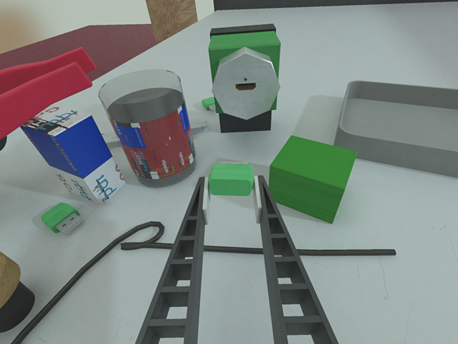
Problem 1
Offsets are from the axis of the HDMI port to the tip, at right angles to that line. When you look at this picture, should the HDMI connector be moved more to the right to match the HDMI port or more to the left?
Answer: right
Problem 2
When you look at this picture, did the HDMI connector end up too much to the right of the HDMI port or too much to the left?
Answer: left
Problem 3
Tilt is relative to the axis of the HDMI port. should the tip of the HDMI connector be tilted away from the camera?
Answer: no
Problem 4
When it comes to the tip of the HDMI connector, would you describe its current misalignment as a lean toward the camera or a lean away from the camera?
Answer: Away
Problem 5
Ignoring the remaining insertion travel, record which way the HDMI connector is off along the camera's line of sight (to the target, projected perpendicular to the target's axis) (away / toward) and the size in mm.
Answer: Away, 11.0 mm
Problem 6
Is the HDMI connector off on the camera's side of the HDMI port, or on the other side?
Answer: the other side
